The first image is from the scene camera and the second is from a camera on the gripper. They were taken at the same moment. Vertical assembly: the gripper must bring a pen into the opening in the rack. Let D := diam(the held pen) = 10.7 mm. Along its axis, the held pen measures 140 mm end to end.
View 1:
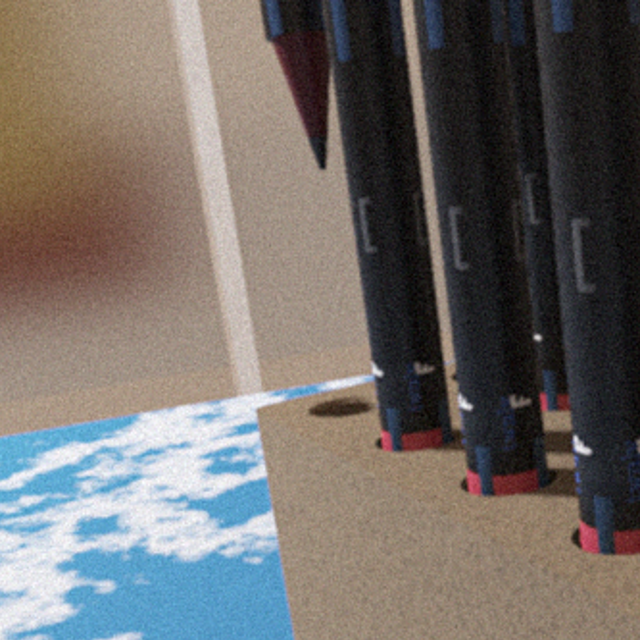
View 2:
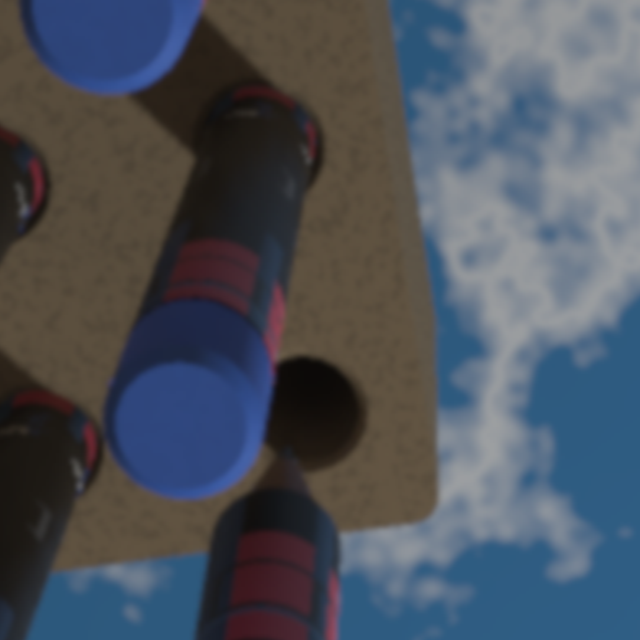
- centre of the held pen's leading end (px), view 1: (323, 170)
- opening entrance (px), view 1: (347, 406)
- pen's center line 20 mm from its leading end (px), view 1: (301, 34)
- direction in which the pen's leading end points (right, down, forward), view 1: [0.13, 0.97, 0.22]
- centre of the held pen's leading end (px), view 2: (286, 452)
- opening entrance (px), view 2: (304, 411)
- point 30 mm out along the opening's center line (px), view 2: (291, 503)
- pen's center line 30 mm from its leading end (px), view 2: (269, 602)
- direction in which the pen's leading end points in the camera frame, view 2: [-0.07, -0.48, 0.88]
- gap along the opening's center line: 39.5 mm
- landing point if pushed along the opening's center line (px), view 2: (303, 336)
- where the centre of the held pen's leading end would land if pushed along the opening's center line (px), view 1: (358, 416)
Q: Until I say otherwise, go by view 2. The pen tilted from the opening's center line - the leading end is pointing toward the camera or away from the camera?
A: toward
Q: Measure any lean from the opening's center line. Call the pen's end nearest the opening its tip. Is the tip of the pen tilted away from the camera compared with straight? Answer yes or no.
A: no
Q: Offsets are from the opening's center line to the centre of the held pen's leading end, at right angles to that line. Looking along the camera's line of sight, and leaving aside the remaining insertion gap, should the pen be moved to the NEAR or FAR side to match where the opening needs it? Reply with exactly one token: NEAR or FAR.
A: FAR
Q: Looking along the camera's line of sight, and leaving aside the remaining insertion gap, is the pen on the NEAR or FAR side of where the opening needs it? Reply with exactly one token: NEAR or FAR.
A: NEAR
